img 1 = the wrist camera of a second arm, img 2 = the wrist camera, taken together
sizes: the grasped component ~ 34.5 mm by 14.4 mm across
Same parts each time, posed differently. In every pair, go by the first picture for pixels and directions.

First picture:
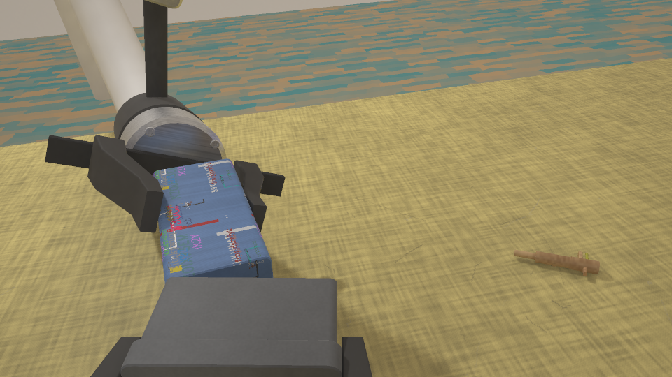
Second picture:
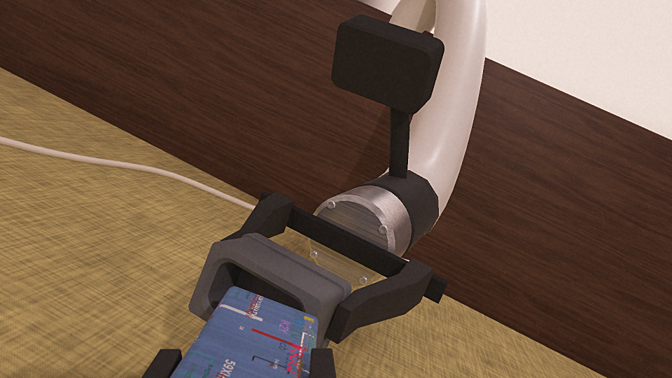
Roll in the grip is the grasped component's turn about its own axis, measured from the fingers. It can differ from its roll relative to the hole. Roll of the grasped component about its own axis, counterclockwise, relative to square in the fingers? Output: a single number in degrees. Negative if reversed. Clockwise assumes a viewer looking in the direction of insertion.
-22.2
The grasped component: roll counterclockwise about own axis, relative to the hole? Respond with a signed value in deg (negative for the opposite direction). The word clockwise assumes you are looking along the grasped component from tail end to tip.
0.6
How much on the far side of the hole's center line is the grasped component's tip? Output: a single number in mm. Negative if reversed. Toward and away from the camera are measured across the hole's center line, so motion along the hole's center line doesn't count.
0.0
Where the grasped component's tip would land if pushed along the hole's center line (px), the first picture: [215, 305]

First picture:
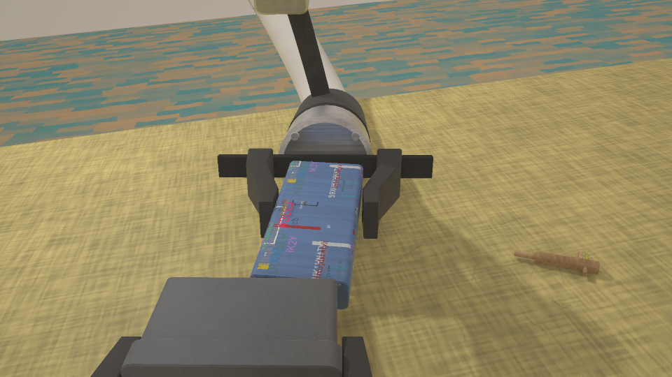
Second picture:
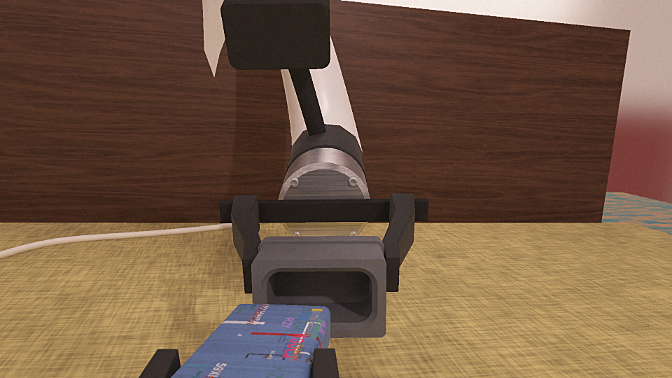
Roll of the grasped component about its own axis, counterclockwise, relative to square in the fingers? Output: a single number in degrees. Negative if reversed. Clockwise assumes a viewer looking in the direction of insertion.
-0.1
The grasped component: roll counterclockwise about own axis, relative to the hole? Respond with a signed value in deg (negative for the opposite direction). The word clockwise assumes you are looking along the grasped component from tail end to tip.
0.0
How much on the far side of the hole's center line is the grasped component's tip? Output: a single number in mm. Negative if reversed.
1.8
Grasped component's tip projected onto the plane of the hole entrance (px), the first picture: [296, 322]

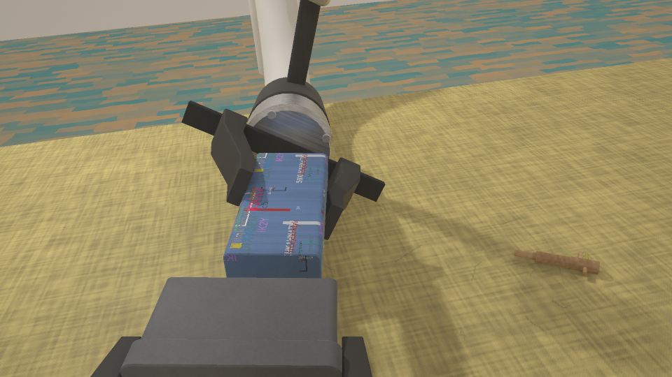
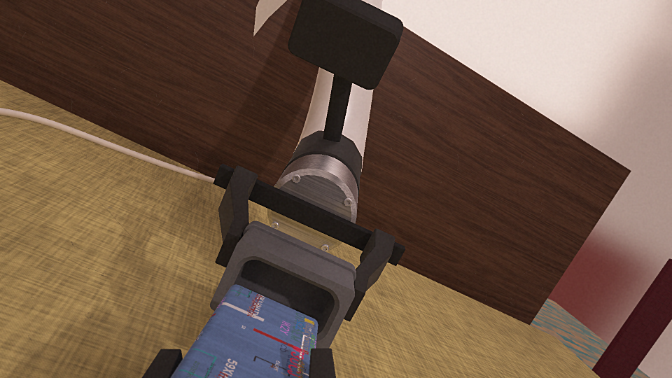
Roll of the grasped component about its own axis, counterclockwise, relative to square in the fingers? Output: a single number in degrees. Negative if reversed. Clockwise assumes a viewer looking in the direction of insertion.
-25.5
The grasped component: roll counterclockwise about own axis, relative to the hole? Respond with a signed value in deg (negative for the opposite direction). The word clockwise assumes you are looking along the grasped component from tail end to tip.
0.0
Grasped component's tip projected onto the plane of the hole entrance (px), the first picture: [264, 314]

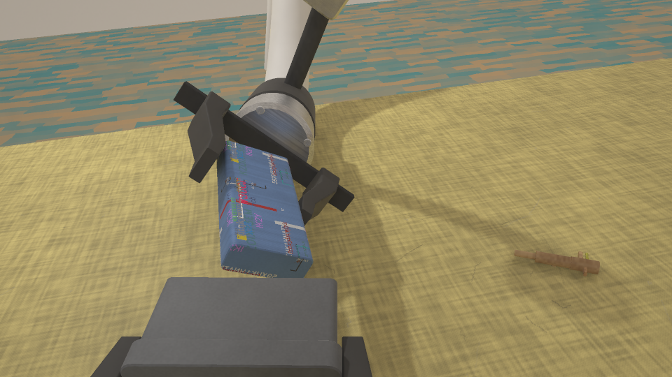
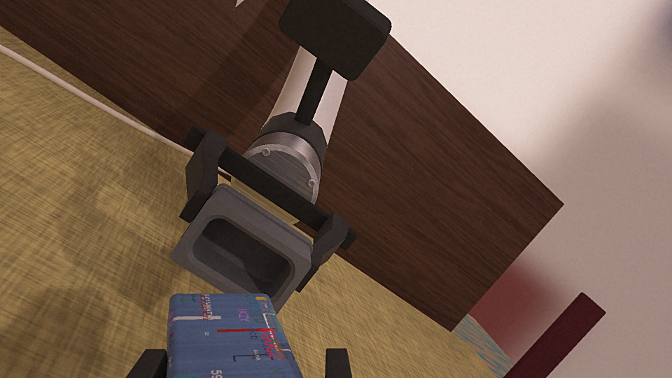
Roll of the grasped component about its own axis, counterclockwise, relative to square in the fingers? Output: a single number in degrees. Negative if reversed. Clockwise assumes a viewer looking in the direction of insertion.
-9.6
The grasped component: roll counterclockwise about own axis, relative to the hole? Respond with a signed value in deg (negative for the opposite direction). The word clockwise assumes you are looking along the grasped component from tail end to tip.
27.3
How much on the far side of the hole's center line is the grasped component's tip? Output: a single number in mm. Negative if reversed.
9.0
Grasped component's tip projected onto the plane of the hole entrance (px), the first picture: [255, 332]
